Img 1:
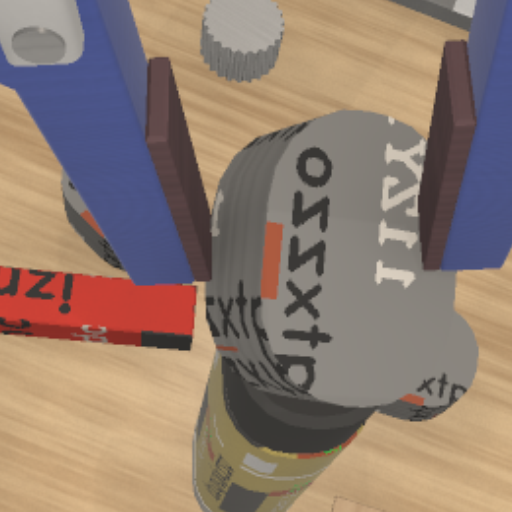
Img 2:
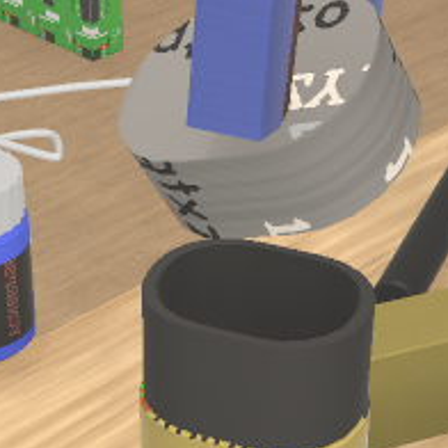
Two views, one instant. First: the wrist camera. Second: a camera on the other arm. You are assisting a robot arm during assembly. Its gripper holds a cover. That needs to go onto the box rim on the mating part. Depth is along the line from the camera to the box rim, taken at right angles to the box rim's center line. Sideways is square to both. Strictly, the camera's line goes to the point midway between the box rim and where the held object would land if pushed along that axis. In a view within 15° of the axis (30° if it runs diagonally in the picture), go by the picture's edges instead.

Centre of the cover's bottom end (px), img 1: [302, 262]
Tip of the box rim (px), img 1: [316, 326]
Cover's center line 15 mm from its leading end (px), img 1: [356, 259]
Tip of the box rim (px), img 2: [258, 290]
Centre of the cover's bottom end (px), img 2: [292, 154]
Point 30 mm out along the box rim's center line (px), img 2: [264, 119]
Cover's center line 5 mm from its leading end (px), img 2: [279, 132]
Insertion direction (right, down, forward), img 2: [-0.01, 0.79, 0.62]
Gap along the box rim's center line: 22 mm
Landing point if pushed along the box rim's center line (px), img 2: [287, 275]
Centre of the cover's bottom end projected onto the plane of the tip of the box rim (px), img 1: [282, 311]
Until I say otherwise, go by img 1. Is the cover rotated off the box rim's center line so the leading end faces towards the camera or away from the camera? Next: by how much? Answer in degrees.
Away, 9 degrees
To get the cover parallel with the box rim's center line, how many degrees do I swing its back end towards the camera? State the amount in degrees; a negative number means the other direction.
-9
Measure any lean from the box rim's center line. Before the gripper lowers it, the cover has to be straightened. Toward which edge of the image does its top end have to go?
Left
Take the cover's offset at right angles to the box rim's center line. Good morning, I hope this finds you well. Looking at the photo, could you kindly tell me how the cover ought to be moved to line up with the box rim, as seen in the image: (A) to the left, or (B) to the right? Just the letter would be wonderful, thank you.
B
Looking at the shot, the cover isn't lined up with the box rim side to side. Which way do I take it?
Right
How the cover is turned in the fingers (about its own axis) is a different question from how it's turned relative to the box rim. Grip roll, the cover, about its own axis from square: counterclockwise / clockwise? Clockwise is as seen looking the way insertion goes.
Clockwise
